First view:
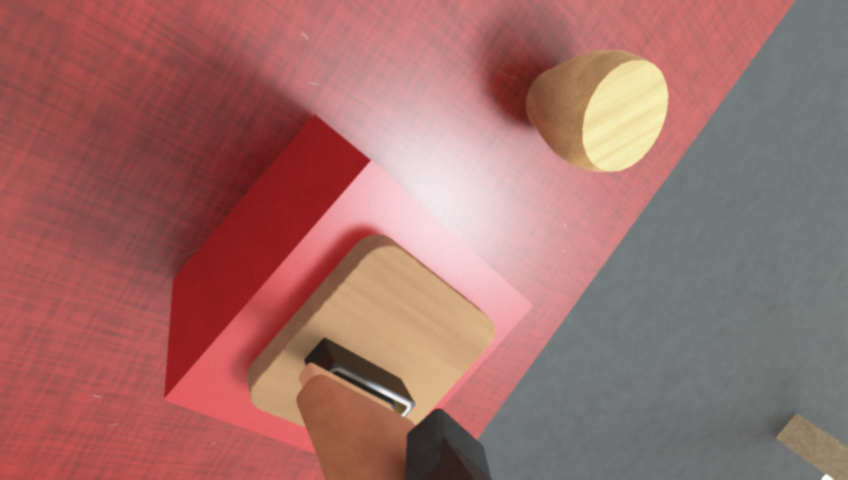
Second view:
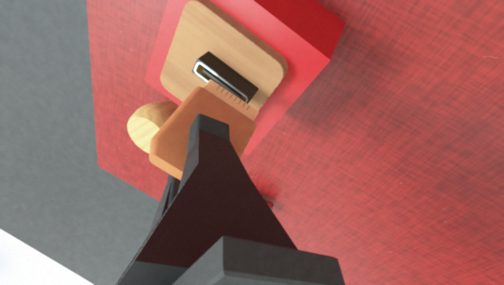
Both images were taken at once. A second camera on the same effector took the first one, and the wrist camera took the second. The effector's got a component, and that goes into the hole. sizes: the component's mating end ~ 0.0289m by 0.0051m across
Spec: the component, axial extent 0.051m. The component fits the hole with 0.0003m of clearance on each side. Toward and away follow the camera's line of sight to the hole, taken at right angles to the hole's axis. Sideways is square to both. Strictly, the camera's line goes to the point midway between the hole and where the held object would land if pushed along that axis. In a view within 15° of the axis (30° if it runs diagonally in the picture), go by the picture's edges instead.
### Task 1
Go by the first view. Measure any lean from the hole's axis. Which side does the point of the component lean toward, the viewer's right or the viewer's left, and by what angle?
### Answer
The viewer's left, 4°
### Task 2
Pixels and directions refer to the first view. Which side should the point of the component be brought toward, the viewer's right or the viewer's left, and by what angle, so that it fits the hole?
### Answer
The viewer's right, 4°
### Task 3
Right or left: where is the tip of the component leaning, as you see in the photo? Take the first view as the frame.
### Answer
left
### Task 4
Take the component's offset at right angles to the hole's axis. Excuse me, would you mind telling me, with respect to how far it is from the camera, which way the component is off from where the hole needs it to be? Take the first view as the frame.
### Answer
Too near the camera
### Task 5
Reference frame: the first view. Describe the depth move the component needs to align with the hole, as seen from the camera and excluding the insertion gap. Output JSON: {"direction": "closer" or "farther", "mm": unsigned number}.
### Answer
{"direction": "farther", "mm": 7.8}
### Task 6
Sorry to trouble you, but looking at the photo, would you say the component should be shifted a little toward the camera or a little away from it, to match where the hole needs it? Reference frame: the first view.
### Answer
away
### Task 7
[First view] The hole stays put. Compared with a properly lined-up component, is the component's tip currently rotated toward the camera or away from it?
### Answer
The tip is rotated 7° away from the camera.
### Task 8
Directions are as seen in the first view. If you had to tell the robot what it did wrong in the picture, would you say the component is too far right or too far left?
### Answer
I'd say it's too far left.
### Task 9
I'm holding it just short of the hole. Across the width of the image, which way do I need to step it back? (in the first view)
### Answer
To the right.
